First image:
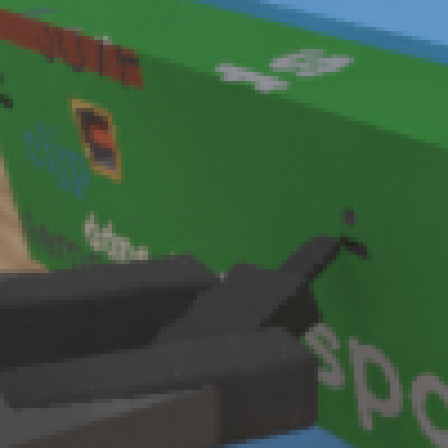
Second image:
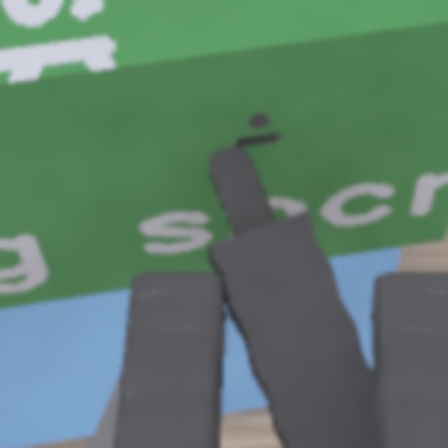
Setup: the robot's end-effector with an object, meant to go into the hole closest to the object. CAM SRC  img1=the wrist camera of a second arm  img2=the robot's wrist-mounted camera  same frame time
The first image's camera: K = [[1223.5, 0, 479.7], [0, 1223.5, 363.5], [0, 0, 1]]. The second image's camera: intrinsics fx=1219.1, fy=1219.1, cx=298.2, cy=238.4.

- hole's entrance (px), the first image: (354, 247)
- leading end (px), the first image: (330, 240)
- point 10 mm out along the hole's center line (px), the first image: (280, 281)
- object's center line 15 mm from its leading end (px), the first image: (244, 324)
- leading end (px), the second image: (223, 149)
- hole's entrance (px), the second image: (259, 139)
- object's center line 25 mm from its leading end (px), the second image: (319, 390)
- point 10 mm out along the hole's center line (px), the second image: (276, 229)
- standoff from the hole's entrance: 0.0005 m
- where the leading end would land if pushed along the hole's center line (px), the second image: (222, 145)
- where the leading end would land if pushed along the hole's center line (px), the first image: (334, 239)
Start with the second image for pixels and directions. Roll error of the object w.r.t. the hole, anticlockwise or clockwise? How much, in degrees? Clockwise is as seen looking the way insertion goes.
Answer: Hard to tell from this view: somewhere between 10° clockwise and 18° anticlockwise. A closer look or another angle would help.
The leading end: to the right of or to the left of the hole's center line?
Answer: left
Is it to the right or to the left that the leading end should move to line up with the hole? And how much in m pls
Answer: right, 0.0036 m
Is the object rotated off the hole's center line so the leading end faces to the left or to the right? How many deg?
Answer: left, 11°
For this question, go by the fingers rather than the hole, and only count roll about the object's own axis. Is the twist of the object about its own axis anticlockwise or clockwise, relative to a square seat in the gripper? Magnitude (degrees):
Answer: Can't tell exactly from this view: somewhere between 28° clockwise and 1° anticlockwise. I'd look again from closer, or from another side.
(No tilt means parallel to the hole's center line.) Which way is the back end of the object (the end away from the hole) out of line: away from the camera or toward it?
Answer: Away from the camera
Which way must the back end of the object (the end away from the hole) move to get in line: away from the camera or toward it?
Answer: Toward it
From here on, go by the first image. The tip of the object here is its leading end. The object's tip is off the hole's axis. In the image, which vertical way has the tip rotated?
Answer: Up
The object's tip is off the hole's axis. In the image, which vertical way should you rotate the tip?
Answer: Down
